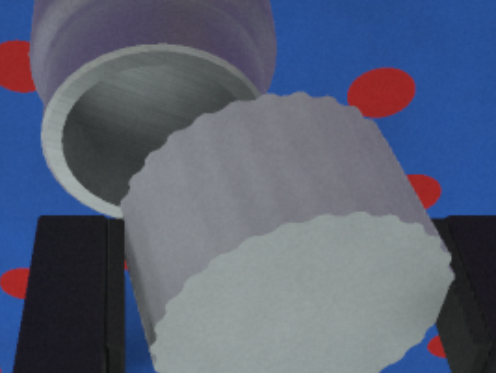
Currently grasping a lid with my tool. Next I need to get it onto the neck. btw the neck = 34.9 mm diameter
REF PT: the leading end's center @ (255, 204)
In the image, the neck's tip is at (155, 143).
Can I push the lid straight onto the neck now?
No. Swing the lid's tail end 11° to the left and 3° toward the viewer, pivoting on its leading end. Shift the lid 0.0138 m to the left and 0.0037 m toward the viewer. Then guide it straight on.
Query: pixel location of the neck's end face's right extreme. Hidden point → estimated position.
(266, 133)
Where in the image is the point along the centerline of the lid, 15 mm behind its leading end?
(286, 281)
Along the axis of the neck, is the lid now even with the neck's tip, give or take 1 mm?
no
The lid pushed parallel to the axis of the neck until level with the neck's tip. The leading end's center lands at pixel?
(248, 153)
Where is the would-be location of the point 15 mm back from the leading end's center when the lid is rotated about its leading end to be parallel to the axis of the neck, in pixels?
(265, 280)
